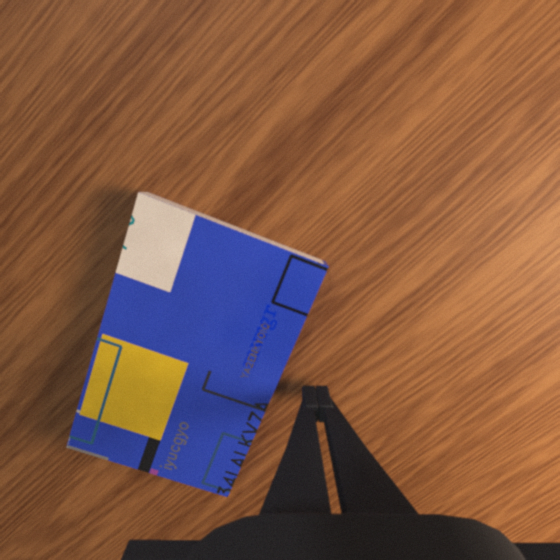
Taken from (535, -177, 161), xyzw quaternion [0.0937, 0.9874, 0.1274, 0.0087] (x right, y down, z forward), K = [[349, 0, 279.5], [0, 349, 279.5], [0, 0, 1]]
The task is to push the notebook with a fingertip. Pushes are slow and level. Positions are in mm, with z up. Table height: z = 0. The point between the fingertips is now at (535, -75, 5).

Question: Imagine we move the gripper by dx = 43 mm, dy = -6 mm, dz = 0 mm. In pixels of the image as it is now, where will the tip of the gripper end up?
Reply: (228, 396)

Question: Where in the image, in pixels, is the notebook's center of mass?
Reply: (191, 357)

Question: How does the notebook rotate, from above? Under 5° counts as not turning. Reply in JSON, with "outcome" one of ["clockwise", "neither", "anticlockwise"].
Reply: {"outcome": "clockwise"}

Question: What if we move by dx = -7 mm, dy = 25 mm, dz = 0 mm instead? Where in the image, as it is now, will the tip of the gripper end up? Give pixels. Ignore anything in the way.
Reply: (335, 432)

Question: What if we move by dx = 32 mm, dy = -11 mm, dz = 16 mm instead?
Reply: (245, 403)

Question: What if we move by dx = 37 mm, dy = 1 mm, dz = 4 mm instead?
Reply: (241, 411)
